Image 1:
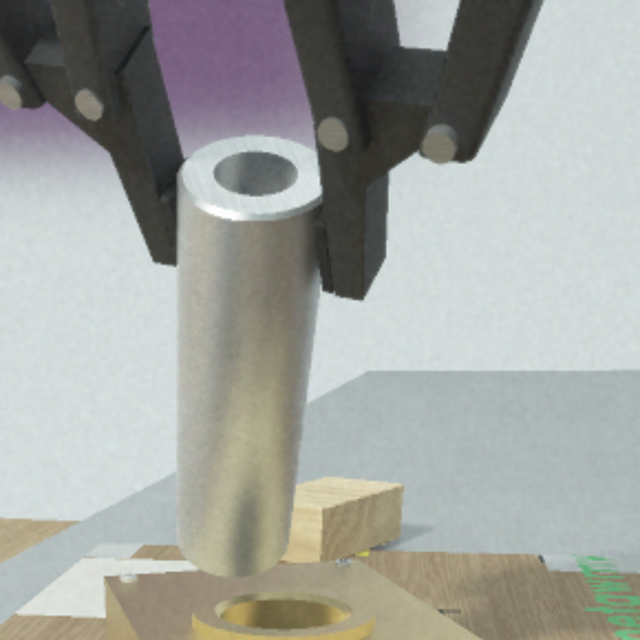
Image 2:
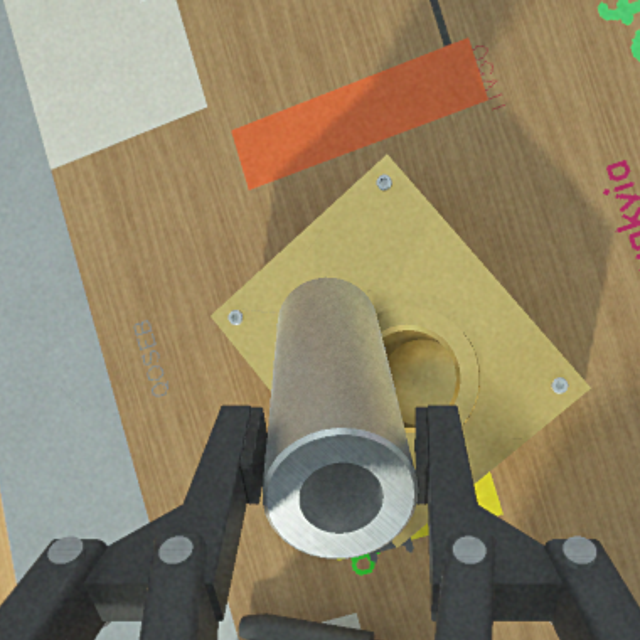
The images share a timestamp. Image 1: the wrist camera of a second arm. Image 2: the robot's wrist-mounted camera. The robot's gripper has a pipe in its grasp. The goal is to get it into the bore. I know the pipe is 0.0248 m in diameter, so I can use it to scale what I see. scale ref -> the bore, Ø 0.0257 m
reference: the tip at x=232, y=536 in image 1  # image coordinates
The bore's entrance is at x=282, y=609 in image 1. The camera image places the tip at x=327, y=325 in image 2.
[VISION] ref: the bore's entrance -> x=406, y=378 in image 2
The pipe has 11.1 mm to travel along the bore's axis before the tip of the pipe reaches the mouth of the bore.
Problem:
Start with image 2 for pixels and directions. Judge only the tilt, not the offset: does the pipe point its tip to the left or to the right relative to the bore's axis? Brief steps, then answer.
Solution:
Tip at x=327, y=325
50 mm back along its center line: x=335, y=418
If it were straight, that would be at x=253, y=295
The difference has a component of 68.7 px to the right
At about 5.12 px/mm, that's 68.7 / 5.12 = 13.4 mm
Its back end leans asin(13.4 / 50) = 16° that way, so its tip points to the left
Answer: Left
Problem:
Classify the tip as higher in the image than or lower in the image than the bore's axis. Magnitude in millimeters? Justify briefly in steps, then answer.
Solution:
Tip at x=327, y=325, bore at x=406, y=378
Gap along the axis ≈ 11.1 mm
Pushed straight in, it lands at x=339, y=330
Its miss has a component of 49.6 px toward the top of the picture
Scale that way ≈ 3.81 px/mm
Offset = 49.6 / 3.81 = 13.0 mm
Answer: Higher, 13.0 mm
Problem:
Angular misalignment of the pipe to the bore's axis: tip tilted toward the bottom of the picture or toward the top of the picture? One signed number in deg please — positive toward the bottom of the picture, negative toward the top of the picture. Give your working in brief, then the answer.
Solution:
Tip at x=327, y=325
50 mm back along its center line: x=335, y=418
If it were straight, that would be at x=253, y=295
The difference has a component of 121.6 px toward the bottom of the picture
At about 5.33 px/mm, that's 121.6 / 5.33 = 22.8 mm
Its back end leans asin(22.8 / 50) = 27° that way, so its tip points toward the top of the picture
Answer: -27
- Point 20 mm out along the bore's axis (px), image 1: x=285, y=511
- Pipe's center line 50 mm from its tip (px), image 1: x=245, y=329
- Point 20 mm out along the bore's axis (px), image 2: x=391, y=375
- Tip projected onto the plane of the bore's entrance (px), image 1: x=232, y=585
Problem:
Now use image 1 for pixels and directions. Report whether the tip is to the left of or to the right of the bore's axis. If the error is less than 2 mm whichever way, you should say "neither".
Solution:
Left
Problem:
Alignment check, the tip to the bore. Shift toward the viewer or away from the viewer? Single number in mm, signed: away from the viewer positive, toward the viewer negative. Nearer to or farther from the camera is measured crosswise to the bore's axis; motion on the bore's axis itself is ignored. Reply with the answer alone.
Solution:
-19.4
